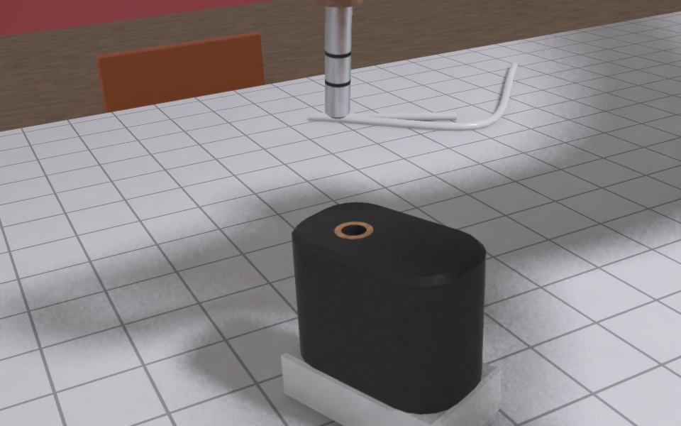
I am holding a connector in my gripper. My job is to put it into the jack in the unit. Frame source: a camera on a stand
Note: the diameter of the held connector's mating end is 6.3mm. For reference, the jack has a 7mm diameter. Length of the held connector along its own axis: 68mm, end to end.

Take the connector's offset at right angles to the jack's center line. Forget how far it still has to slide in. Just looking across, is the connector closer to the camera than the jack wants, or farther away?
closer
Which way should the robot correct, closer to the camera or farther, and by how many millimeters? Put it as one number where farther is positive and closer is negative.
+1.5 mm
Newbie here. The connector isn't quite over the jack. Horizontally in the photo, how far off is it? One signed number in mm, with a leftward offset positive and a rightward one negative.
+3.0 mm
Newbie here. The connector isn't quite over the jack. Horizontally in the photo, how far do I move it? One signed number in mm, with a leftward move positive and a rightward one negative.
-3.0 mm
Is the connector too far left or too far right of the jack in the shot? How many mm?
Left, 3.0 mm
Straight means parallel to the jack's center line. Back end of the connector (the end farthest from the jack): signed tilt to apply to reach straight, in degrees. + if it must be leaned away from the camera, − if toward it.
9°
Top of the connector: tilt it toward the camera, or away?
Away
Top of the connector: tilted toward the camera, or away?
Toward
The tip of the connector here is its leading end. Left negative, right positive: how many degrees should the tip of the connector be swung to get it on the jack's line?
3°
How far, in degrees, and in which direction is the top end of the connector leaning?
3° to the right
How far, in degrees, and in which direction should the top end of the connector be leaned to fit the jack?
3° to the left
